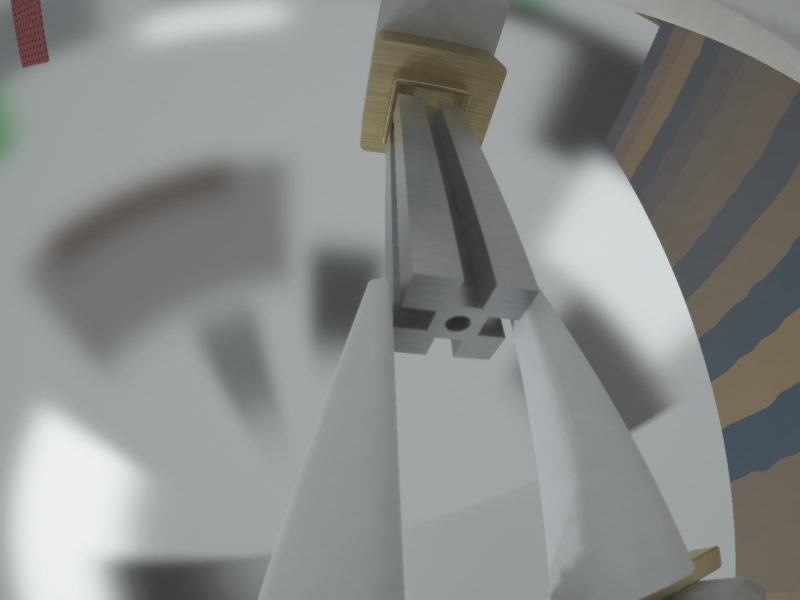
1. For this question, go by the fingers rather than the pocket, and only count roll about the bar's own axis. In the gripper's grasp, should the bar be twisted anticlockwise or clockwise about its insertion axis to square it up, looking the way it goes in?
Anticlockwise
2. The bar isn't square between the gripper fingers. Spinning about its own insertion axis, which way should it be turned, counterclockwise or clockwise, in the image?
counterclockwise
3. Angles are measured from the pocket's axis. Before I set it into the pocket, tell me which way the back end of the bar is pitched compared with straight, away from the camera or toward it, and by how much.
Toward the camera by 2°
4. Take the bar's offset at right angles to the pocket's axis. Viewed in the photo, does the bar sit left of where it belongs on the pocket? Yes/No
Yes
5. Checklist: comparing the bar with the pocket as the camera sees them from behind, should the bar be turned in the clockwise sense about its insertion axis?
No
